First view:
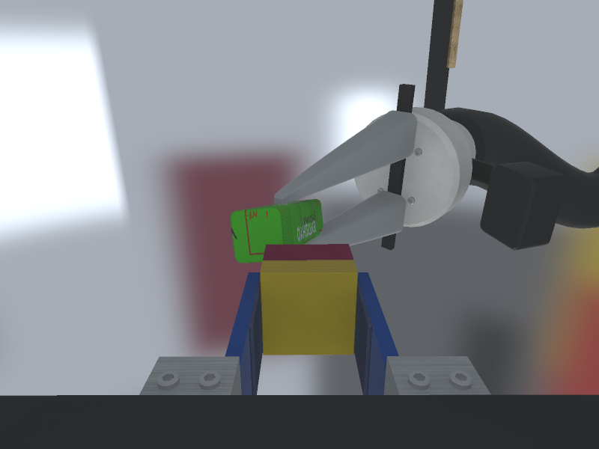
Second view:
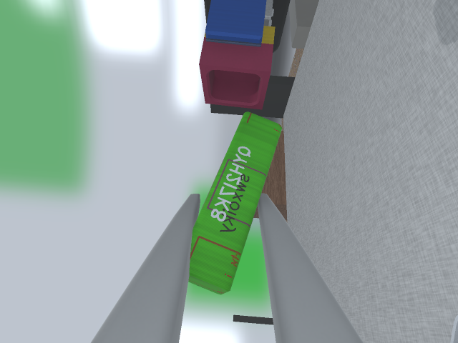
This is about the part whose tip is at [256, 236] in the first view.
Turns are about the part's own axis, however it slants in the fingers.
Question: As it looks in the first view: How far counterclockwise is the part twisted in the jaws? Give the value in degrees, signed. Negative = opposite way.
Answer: 11.8

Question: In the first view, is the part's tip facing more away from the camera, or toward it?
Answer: toward

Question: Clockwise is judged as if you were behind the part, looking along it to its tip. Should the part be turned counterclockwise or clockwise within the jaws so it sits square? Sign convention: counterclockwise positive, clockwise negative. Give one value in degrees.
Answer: 11.8

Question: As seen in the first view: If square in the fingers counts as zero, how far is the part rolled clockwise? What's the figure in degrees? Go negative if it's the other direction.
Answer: -11.8
